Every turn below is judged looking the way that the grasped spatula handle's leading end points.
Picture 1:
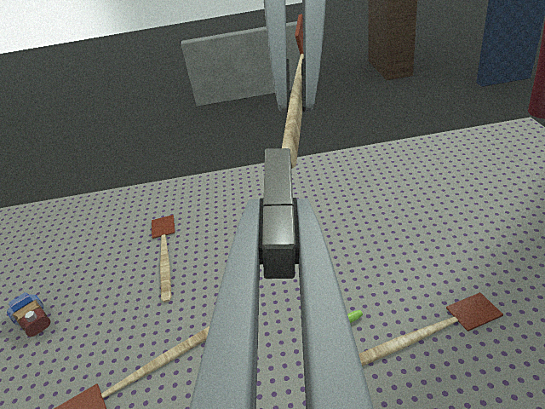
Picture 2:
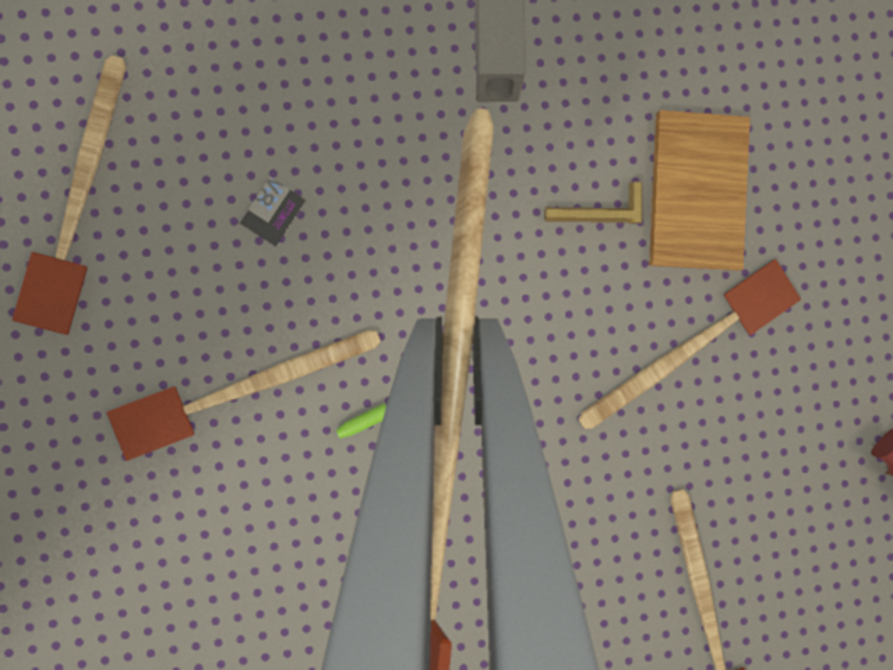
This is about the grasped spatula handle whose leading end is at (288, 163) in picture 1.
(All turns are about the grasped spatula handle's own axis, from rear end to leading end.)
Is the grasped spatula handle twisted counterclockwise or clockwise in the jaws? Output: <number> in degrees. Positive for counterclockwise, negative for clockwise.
-17

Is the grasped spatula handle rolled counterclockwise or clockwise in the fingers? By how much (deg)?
Clockwise, 17°
